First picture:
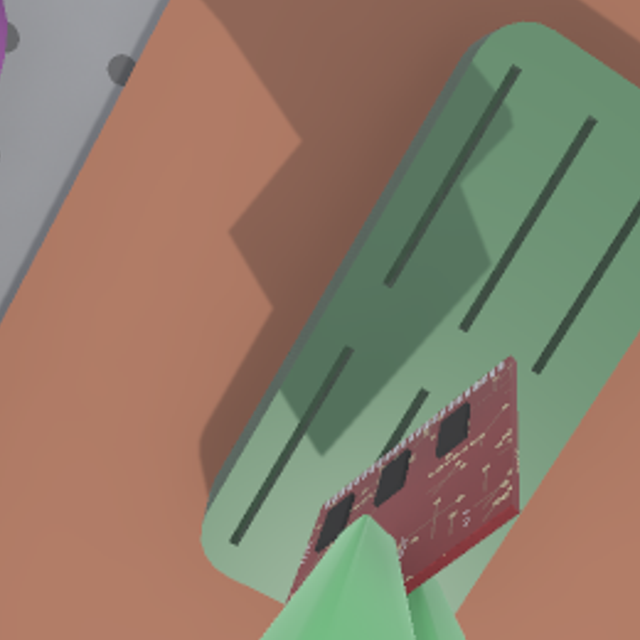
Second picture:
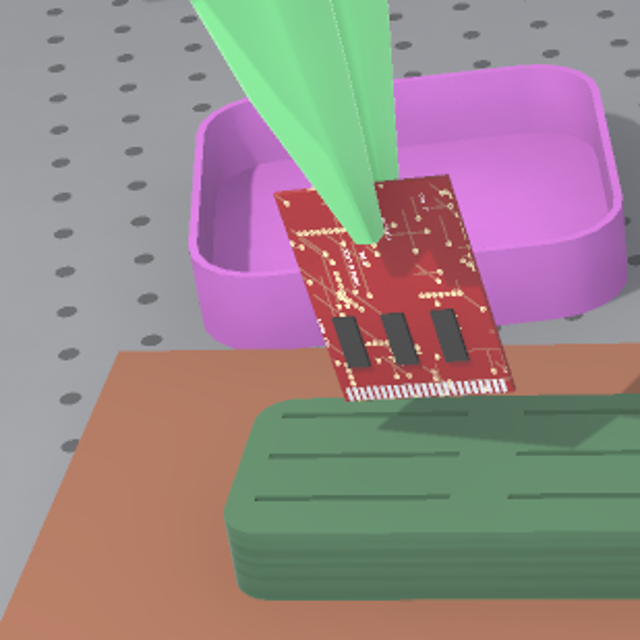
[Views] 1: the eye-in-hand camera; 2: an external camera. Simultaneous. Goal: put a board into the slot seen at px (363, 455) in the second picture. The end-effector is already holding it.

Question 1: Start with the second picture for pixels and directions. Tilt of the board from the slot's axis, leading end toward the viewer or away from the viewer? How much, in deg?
Toward, 9°
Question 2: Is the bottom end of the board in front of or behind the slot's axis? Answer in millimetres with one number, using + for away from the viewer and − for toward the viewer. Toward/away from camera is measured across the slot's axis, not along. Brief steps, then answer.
The second picture: leading end at (429, 396), slot at (363, 455)
The first picture: leading end at (415, 435), slot at (365, 487)
Let g be the gap along the axis, d the offset away from the second picture's camera, and s the offset to the right in the second picture
s ≈ 18.4 mm
In the second picture it looks 12.0 mm out along the axis: 0.82 g + 0.57 d - 0.01 s = 12.0
In the first picture it looks 11.2 mm across the axis (right is positive): -0.89 d + 0.46 s = 11.2
Solving: g = 17.0 mm, d = -3.1 mm
So: -3.1
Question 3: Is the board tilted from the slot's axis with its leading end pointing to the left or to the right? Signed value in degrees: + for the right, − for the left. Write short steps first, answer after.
Leading end at (429, 396)
30 mm back along its center line: (394, 288)
If it were straight, that would be at (415, 292)
The difference has a component of 20.9 px to the left
At about 4.15 px/mm, that's 20.9 / 4.15 = 5.0 mm
Its tail end leans asin(5.0 / 30) = 10° that way, so its leading end points to the right
So: 10
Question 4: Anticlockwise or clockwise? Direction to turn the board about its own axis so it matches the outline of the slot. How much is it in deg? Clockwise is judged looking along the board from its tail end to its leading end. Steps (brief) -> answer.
Across its leading end, its midline runs from (348, 400) to (513, 391)
Matched to the slot, that would run from (340, 413) to (520, 378)
So it's rolled about 16° clockwise
So: Anticlockwise, 16°
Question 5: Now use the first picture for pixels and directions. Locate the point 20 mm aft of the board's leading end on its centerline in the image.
(405, 482)
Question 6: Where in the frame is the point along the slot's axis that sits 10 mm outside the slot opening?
(368, 505)
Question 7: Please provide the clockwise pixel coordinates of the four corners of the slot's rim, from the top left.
(421, 387), (430, 392), (311, 583), (303, 579)
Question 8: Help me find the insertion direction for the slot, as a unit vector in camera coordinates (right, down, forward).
[-0.11, -0.26, 0.96]
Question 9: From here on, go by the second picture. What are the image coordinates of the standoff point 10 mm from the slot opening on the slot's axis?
(358, 422)
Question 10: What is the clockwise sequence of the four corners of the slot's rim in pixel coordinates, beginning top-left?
(269, 453), (459, 451), (458, 456), (268, 458)
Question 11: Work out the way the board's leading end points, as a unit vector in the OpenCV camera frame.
[0.26, 0.86, 0.43]
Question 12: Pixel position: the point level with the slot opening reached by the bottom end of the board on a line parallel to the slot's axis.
(437, 451)
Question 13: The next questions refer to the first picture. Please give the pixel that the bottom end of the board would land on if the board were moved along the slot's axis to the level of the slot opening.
(406, 410)
